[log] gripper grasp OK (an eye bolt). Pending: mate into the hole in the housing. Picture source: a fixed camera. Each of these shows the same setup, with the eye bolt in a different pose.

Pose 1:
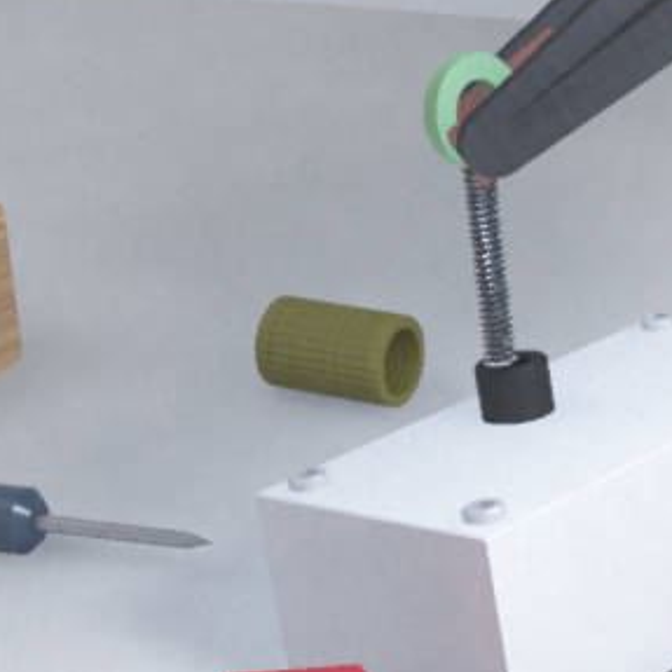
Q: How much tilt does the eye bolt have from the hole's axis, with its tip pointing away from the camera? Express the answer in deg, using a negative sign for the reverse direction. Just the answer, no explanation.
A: -1

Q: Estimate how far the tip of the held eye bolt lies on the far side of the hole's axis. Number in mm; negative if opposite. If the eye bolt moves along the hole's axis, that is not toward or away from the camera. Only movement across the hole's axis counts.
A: -4.1

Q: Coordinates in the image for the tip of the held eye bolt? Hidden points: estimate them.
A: [500, 362]

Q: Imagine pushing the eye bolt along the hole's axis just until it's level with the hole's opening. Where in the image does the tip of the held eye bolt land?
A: [501, 369]

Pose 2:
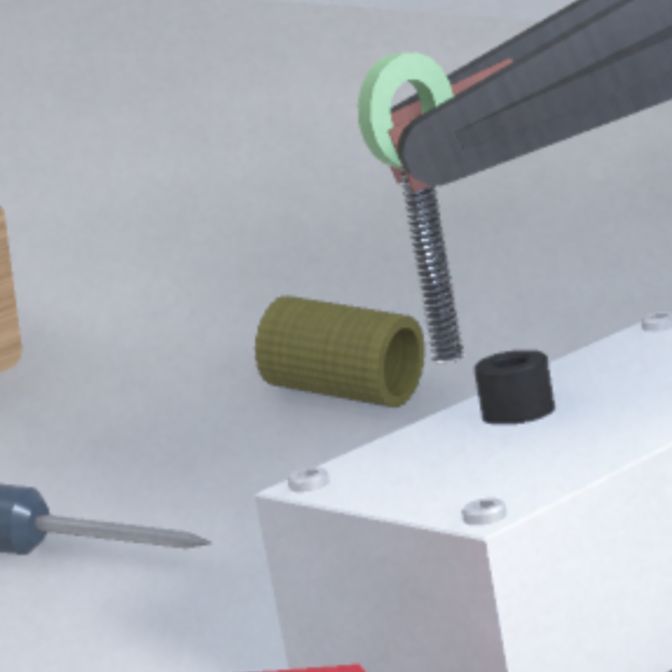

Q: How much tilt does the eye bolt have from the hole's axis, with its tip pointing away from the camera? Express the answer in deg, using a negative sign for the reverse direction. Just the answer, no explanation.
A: 0

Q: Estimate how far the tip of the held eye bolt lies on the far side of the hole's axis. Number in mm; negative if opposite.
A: -1.7

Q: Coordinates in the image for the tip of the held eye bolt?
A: [448, 359]

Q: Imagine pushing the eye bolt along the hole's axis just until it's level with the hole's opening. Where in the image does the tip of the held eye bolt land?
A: [450, 373]

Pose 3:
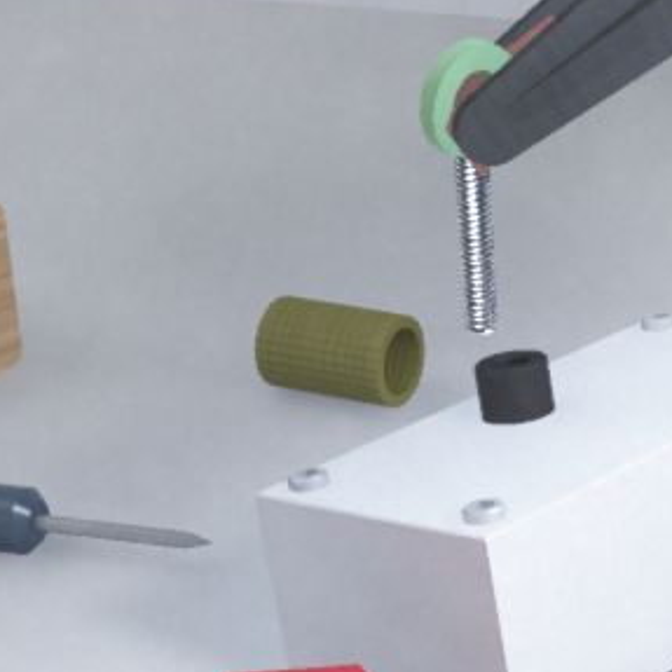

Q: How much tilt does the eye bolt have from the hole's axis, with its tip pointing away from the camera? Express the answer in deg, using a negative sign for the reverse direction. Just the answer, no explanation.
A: 17

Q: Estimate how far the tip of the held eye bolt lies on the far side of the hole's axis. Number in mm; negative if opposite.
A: -0.9

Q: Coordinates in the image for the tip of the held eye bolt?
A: [480, 327]

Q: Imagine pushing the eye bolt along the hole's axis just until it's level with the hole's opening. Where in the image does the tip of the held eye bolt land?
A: [487, 365]

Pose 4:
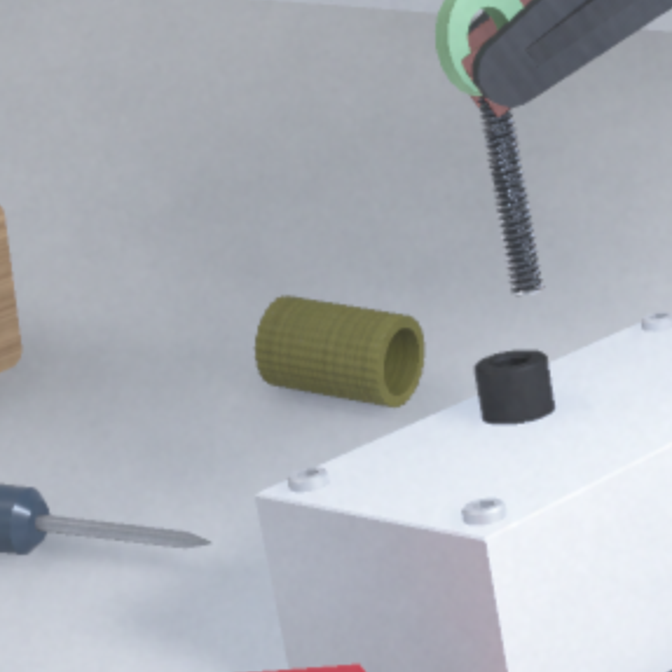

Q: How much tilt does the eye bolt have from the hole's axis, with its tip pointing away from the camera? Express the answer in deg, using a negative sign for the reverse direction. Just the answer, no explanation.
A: -3

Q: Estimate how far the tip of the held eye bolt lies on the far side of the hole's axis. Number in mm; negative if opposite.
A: -1.7

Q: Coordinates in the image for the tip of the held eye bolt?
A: [527, 291]

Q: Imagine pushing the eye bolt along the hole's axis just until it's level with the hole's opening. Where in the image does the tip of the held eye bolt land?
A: [538, 358]

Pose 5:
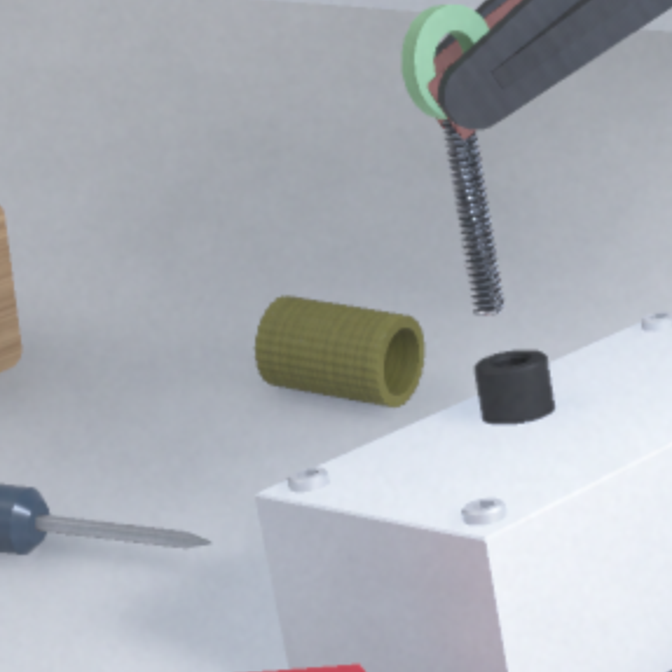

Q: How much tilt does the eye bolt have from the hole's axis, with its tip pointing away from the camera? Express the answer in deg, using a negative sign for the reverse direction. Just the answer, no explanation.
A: 0

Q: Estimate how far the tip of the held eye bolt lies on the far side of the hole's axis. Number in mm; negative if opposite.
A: 0.6

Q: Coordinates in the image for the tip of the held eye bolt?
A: [489, 311]

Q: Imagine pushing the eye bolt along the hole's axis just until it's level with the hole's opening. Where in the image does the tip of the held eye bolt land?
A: [497, 361]

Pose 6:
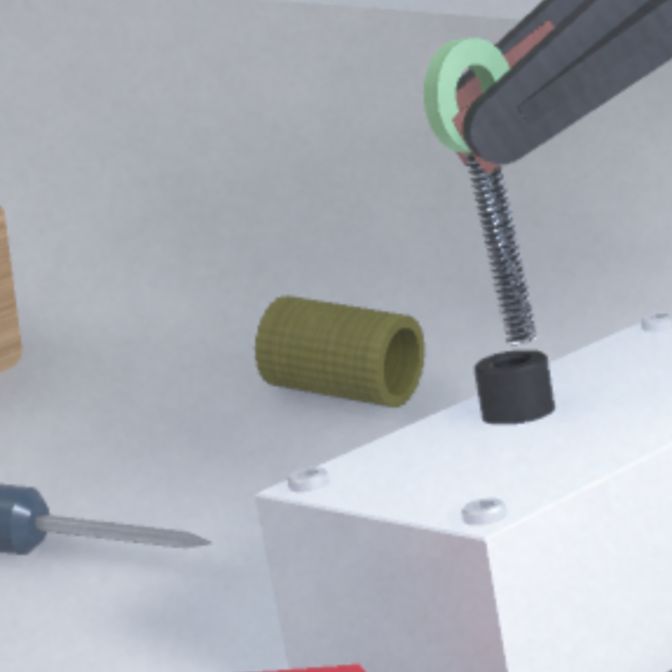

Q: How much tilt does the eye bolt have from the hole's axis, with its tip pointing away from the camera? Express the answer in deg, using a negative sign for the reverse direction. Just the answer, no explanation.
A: 1

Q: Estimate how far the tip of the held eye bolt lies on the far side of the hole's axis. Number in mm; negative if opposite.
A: 0.6

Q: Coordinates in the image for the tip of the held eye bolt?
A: [522, 339]

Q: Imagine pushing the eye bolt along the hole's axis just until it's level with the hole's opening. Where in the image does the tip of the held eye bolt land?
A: [524, 356]

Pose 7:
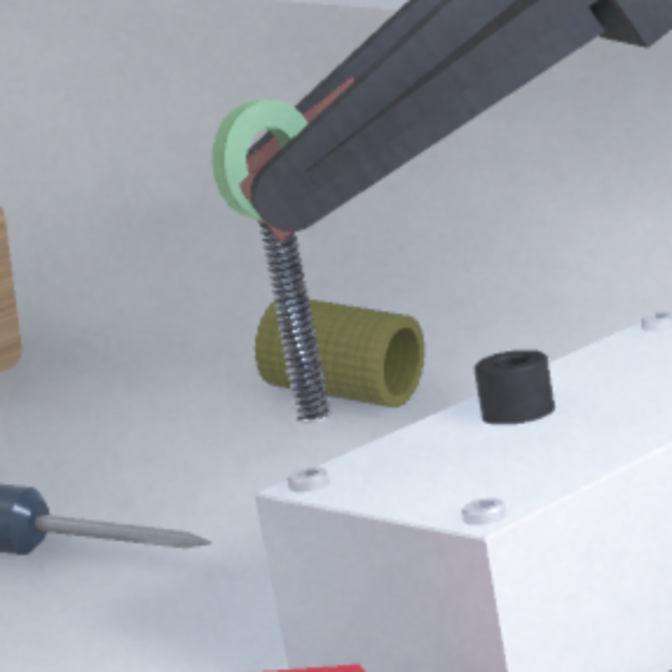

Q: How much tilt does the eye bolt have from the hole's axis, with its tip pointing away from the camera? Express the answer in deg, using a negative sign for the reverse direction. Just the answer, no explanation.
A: -1

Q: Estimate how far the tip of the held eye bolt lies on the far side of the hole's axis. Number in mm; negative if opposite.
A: -15.0

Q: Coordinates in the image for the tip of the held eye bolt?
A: [314, 418]

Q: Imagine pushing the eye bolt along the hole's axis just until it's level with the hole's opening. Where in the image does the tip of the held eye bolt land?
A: [315, 423]

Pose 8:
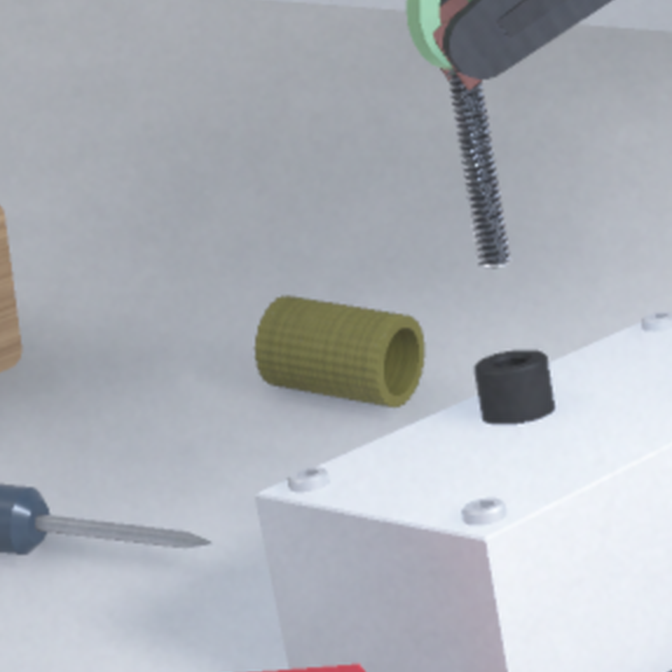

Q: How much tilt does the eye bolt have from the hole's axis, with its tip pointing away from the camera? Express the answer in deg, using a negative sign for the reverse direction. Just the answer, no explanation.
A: 0

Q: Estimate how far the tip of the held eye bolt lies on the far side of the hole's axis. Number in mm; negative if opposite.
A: 0.0

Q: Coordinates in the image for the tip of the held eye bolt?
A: [494, 264]

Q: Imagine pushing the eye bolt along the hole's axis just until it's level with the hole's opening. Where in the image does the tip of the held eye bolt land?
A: [510, 360]
